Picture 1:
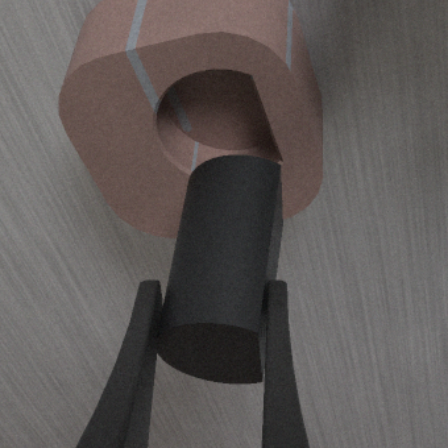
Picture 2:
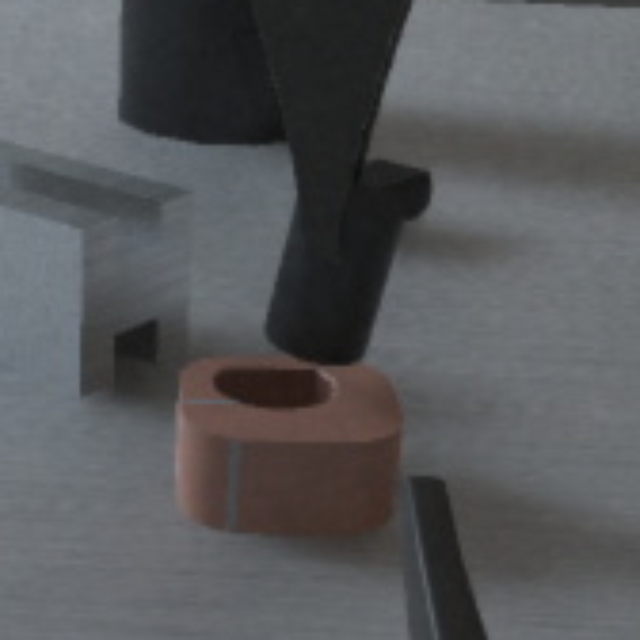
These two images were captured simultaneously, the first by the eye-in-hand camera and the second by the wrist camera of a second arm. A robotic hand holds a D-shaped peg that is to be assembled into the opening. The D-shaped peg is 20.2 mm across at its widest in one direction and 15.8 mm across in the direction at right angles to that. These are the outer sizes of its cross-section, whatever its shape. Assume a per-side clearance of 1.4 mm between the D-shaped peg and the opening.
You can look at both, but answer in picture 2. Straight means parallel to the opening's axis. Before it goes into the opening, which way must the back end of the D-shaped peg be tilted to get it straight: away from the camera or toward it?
The back end must be tilted 6° away from the camera.
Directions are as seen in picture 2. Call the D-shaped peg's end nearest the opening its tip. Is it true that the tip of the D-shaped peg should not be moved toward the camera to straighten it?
No
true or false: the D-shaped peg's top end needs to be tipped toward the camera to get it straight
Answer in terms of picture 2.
false
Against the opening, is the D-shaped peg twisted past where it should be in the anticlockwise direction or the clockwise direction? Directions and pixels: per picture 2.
clockwise
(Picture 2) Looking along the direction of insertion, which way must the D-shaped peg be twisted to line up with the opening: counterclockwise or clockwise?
counterclockwise
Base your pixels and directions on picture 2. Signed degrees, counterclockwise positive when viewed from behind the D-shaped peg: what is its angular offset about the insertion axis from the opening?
-15
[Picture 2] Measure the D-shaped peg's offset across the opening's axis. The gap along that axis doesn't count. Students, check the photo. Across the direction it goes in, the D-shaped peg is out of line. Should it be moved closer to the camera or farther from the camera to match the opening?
Closer
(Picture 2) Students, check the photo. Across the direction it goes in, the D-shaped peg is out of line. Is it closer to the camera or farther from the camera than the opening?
Farther
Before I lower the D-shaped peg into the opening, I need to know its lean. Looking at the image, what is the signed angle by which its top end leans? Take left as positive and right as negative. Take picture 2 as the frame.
-10°
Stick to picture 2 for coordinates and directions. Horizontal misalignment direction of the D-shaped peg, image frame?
right
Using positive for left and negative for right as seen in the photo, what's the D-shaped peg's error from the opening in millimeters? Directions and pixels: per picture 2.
-7.0 mm
